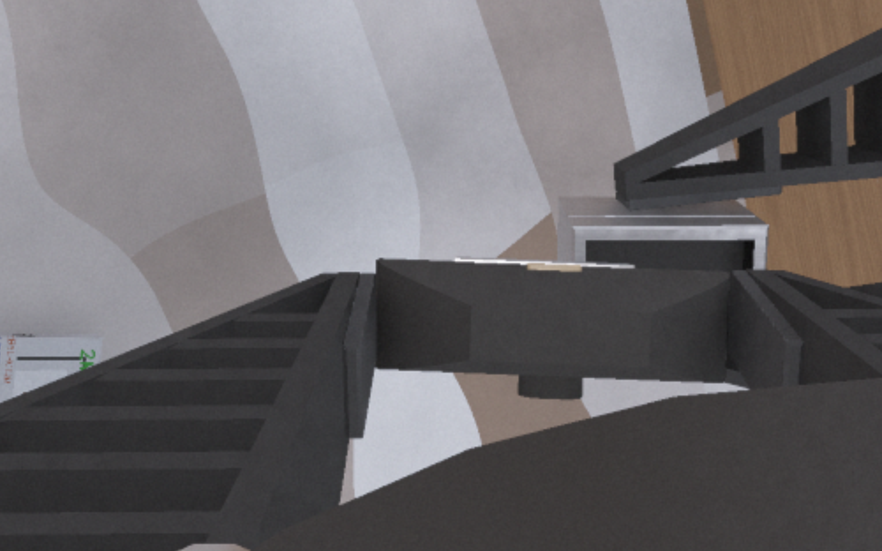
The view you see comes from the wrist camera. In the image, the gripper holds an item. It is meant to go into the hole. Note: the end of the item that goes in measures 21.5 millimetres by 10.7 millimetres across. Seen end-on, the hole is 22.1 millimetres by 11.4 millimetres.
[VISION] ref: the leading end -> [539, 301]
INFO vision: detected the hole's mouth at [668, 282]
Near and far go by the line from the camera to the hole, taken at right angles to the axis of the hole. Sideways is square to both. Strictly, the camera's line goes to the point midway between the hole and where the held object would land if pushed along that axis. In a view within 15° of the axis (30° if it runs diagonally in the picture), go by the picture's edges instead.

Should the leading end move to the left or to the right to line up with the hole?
right
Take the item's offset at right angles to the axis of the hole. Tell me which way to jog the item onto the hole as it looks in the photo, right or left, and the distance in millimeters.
Right, 16.1 millimeters
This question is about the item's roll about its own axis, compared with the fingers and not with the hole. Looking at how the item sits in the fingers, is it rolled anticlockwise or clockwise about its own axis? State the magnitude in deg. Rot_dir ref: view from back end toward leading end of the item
clockwise, 3 degrees
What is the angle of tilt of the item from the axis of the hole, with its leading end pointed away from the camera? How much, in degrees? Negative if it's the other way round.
+10
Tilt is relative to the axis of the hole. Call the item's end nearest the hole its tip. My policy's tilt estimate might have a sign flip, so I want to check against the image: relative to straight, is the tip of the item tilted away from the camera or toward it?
The tip is tilted away from the camera.
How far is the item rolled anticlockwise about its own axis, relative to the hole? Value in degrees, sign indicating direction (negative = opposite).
-2
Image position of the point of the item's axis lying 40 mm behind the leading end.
[556, 330]
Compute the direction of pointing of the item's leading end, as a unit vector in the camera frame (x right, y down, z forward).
[0.02, -0.05, 1.00]
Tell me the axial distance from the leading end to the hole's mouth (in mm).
5.6 mm
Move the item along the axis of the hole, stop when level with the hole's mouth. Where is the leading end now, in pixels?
[536, 291]
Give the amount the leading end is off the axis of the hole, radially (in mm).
17.4 mm
